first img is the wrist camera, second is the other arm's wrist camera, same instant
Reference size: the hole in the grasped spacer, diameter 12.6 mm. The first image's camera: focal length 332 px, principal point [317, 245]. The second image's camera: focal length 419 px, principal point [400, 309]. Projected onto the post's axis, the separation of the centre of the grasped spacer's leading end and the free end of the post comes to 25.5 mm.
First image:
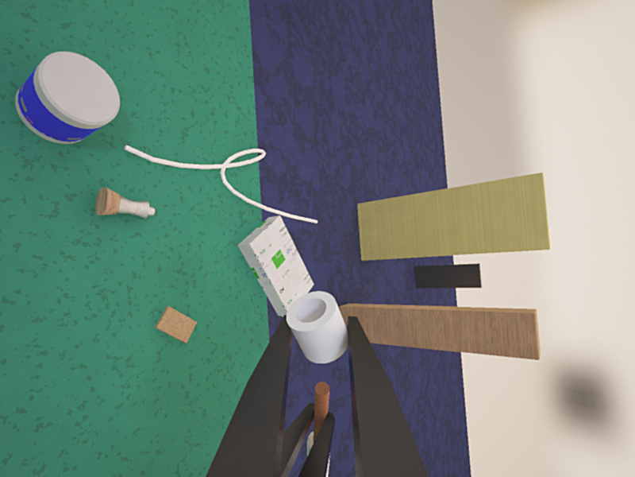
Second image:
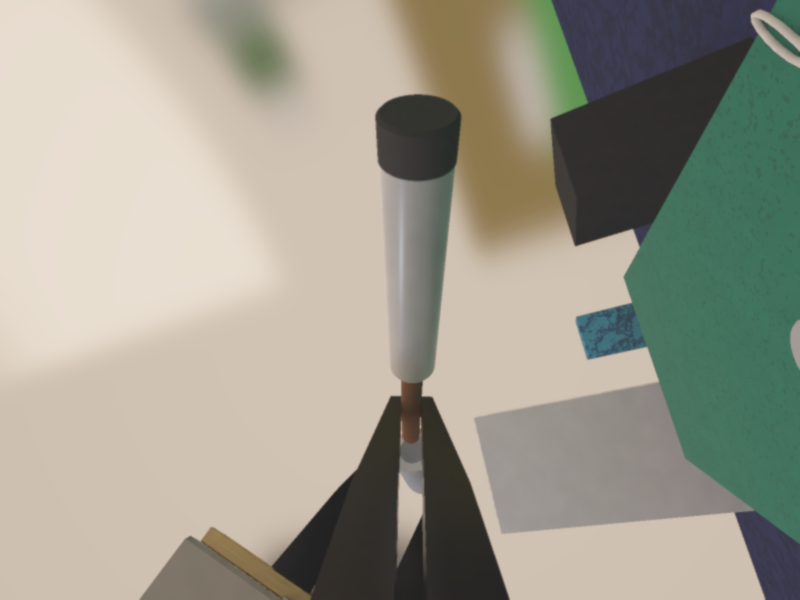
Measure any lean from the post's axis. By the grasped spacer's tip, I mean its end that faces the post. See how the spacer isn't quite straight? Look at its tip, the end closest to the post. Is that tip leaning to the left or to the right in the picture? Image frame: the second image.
Left
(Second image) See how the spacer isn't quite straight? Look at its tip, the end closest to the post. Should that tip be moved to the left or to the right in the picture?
Right
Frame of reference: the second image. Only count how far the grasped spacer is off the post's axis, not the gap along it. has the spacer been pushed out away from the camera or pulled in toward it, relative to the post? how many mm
pushed out away from the camera, 4.7 mm
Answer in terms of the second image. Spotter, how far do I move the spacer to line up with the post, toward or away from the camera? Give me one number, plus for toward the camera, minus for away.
+4.7 mm
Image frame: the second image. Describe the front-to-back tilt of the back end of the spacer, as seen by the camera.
Leaning toward the camera
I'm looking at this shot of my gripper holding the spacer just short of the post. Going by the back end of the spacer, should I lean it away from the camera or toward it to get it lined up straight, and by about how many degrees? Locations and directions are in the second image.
Away from the camera, 8°
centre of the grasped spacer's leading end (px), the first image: [326, 342]
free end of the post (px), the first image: [322, 388]
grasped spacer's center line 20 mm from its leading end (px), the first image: [310, 310]
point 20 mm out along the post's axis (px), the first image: [323, 360]
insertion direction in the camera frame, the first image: [-0.03, 0.82, 0.57]
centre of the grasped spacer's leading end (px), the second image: [413, 449]
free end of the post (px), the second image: [410, 435]
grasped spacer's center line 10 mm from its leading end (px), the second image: [420, 461]
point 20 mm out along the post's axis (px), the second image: [410, 455]
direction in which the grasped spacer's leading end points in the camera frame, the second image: [-0.30, -0.72, -0.62]
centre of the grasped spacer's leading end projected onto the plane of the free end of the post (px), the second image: [414, 423]
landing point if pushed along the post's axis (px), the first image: [323, 378]
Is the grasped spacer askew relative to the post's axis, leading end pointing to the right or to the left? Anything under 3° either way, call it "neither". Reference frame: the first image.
right
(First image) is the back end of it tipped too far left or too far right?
left
